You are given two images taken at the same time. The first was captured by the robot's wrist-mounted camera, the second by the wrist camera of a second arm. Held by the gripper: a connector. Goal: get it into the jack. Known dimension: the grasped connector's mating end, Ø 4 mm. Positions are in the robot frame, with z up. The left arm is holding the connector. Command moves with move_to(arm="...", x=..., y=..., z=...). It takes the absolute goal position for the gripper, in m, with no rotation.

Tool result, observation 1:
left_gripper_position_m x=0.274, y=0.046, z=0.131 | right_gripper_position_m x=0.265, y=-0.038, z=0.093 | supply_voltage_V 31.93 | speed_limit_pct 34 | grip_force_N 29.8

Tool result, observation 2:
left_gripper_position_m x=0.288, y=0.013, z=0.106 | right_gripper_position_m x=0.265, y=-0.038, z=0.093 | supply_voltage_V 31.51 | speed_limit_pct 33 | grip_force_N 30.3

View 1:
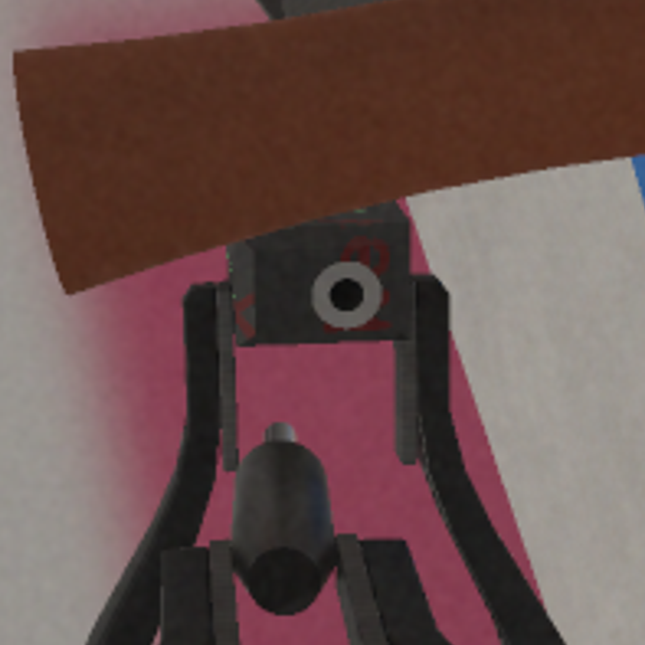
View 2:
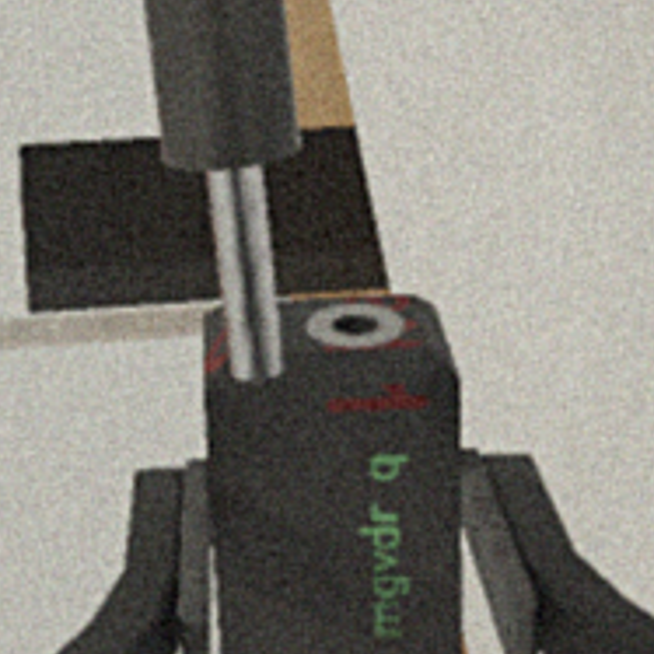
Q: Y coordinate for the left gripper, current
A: 0.013 m
